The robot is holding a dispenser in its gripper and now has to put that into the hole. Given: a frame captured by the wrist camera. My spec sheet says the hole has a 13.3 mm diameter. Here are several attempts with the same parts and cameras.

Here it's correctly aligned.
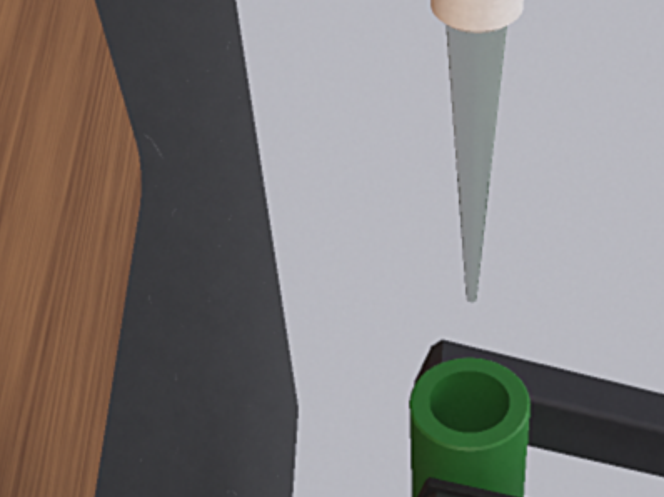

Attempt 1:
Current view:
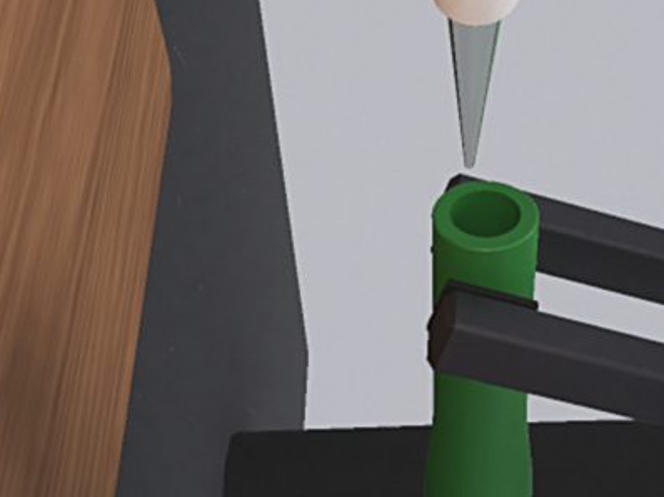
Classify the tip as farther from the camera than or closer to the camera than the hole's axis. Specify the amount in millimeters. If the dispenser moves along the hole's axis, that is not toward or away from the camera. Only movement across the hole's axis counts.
14.6 mm closer

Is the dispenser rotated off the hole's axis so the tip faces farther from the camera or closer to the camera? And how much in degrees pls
25° farther
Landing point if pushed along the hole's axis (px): (467, 267)

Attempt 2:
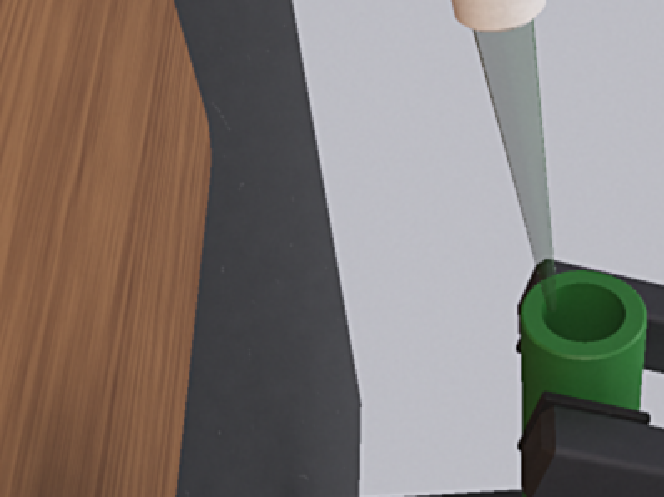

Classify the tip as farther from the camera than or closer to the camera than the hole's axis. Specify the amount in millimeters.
6.7 mm closer

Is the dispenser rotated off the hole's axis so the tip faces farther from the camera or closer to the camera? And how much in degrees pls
1° closer
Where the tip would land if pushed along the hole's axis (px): (552, 341)

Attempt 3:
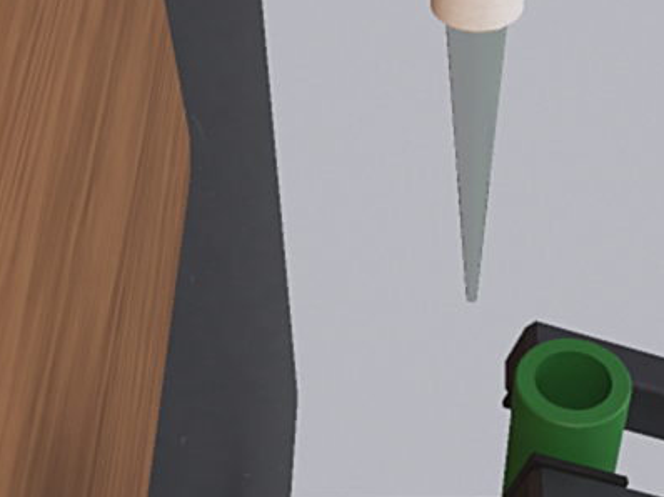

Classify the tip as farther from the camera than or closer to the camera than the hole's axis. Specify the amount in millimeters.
9.0 mm closer
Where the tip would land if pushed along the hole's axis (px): (463, 407)

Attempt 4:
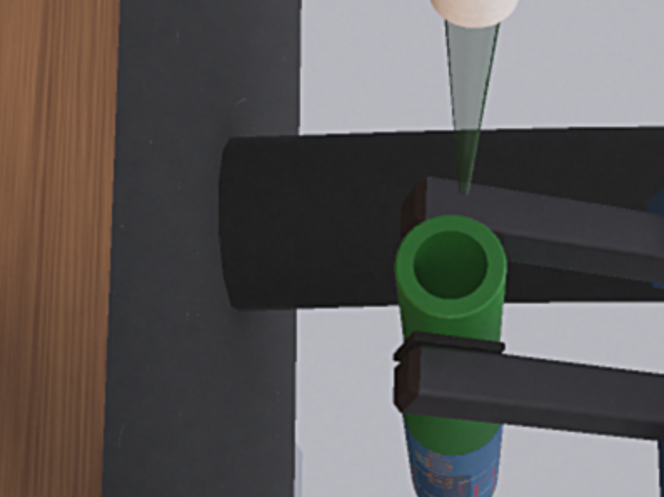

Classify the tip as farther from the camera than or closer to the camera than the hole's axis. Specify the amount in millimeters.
3.8 mm farther

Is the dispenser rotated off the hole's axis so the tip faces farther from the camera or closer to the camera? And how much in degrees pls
4° closer
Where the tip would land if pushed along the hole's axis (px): (463, 245)

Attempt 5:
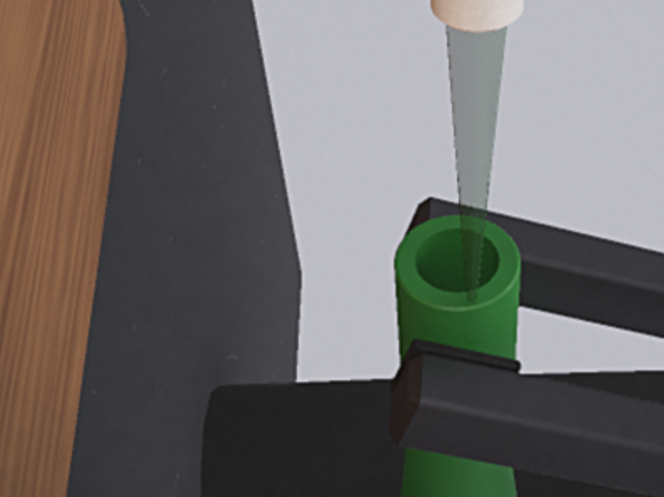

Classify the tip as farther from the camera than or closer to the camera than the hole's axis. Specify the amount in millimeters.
8.1 mm closer

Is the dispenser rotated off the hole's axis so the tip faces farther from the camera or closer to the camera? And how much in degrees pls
6° closer
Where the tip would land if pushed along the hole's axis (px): (471, 299)

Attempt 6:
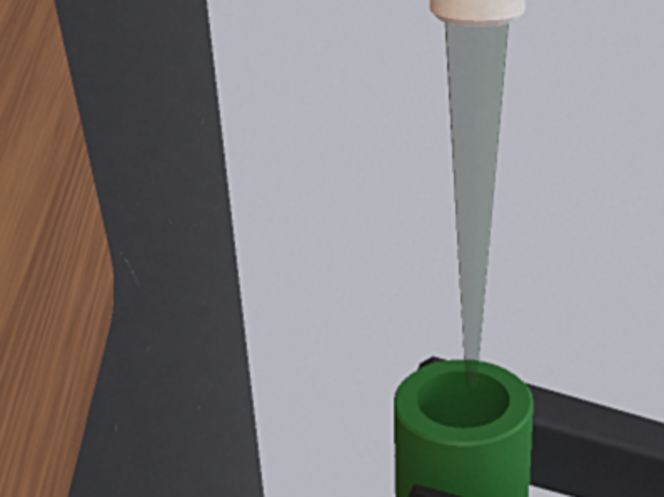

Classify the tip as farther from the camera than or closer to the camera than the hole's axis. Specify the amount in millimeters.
3.8 mm closer

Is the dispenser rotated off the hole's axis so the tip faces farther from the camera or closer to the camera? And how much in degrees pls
8° closer
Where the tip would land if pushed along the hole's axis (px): (470, 415)

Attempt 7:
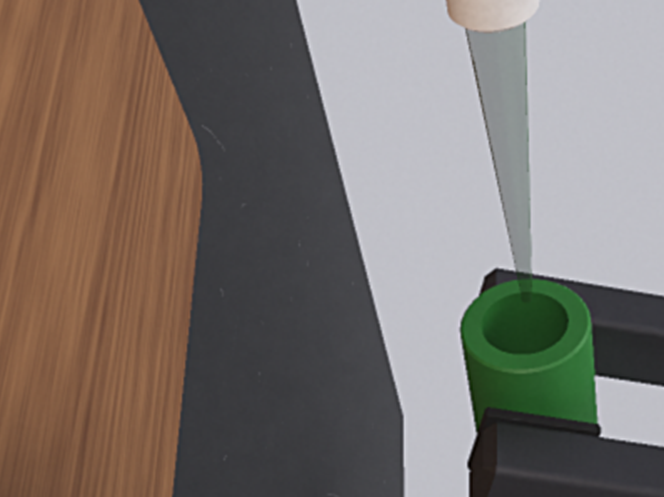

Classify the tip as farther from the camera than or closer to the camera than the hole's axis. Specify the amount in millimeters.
2.8 mm farther

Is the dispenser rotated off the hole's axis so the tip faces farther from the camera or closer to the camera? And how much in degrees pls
1° farther
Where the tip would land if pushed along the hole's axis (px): (528, 309)
